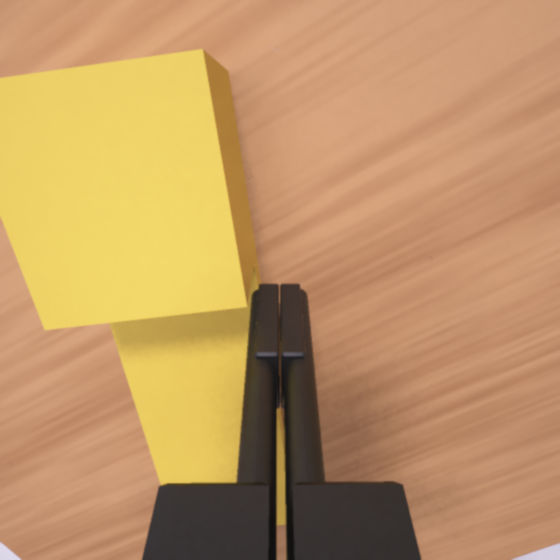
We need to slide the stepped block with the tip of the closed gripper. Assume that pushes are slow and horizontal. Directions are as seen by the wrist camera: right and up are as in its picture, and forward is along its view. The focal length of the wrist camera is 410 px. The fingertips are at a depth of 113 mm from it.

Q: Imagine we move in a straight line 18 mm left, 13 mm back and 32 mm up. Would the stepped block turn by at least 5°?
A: Yes

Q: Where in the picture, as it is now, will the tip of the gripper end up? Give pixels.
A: (204, 183)

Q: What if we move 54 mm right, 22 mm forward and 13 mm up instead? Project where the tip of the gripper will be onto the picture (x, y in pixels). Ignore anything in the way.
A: (443, 267)
